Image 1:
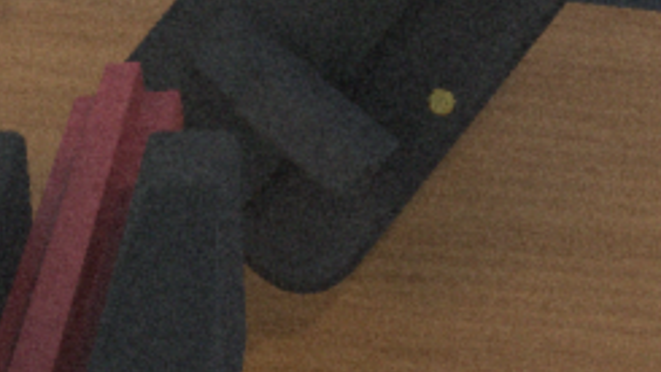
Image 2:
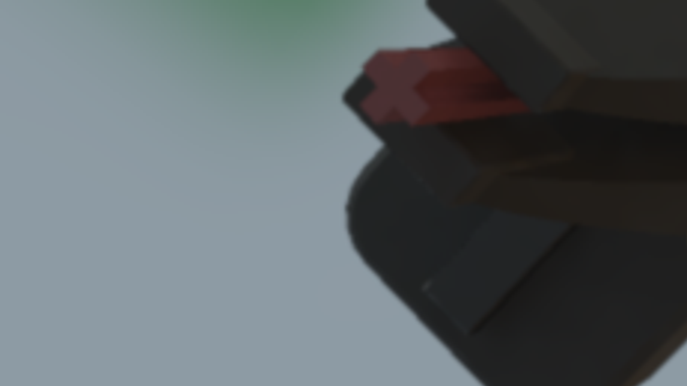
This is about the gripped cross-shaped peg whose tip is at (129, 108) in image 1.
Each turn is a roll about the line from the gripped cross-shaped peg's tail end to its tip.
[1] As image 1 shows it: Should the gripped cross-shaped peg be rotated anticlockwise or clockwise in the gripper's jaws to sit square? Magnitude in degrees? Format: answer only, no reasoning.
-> 4° clockwise
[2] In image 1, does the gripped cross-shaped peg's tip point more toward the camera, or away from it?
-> away
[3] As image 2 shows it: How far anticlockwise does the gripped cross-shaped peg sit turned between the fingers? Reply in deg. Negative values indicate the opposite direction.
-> -4
